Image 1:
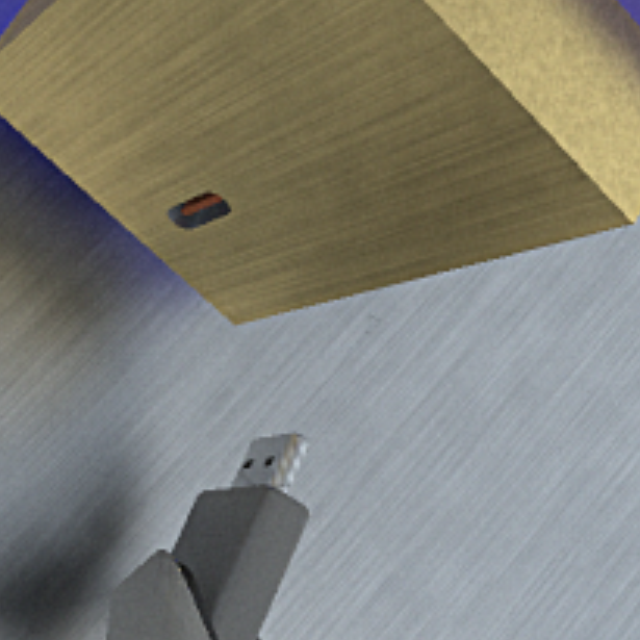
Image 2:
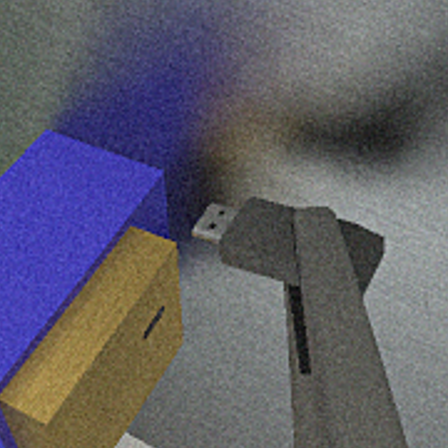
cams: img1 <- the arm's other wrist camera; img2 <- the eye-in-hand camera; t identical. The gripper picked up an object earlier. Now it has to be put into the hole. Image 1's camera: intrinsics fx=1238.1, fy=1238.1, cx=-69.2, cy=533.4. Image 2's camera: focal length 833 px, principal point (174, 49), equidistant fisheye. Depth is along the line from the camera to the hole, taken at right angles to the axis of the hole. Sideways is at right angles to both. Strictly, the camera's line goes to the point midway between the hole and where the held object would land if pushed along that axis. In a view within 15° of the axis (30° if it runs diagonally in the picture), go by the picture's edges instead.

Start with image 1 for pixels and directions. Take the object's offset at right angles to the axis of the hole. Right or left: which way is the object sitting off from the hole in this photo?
right
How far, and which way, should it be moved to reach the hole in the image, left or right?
18 mm left
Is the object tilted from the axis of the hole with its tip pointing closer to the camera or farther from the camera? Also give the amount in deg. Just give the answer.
1° closer
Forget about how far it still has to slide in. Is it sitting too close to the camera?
No
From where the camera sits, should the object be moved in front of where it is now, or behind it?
in front
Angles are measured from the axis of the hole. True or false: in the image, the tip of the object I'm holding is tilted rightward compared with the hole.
False
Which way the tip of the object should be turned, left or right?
It should be turned to the right.
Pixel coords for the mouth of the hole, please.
(198, 211)
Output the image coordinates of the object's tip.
(280, 440)
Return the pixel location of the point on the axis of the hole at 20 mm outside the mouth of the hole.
(78, 388)
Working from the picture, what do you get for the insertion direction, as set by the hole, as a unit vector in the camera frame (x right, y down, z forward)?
[0.55, -0.81, 0.18]
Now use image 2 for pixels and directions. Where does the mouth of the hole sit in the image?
(153, 323)
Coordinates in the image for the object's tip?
(202, 219)
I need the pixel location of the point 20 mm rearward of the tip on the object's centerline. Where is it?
(300, 247)
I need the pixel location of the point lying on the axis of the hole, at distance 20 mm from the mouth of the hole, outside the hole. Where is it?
(242, 359)
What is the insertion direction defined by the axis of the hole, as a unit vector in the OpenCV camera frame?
[-0.88, -0.25, 0.41]
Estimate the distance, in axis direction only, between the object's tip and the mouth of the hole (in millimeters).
6
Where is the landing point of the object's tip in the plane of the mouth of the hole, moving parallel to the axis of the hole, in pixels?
(172, 208)
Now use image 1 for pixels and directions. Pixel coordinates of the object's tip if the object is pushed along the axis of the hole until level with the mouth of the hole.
(312, 390)
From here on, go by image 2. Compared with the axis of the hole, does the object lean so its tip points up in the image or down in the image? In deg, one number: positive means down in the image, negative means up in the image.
2
